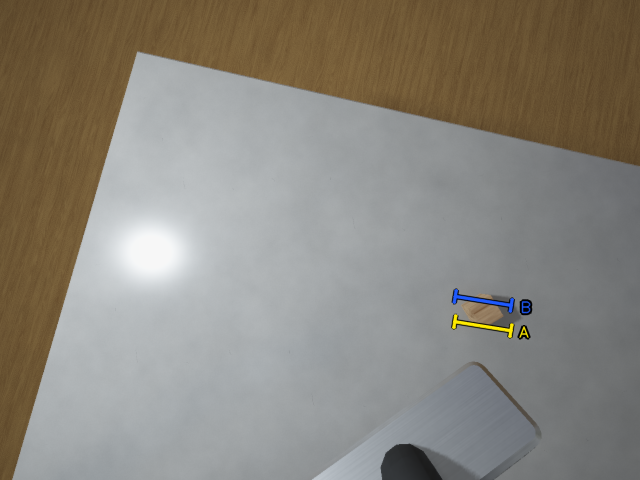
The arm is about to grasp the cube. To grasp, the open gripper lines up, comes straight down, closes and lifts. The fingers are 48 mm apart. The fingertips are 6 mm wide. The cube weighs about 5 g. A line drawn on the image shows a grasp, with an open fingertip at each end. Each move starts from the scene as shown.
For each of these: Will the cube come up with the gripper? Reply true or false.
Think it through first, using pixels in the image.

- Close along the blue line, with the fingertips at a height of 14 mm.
Open fingertips: (455, 296) and (511, 305)
Way in: clear.
The fingers overlap it by 7 mm from their tips.
They meet a corner or a slope.
That's too steep for friction to hold.
Answer: false

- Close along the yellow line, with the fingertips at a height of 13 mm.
Open fingertips: (454, 321) and (510, 330)
Way in: clear.
The fingers overlap it by 8 mm from their tips.
They meet a corner or a slope.
That's too steep for friction to hold.
Answer: false
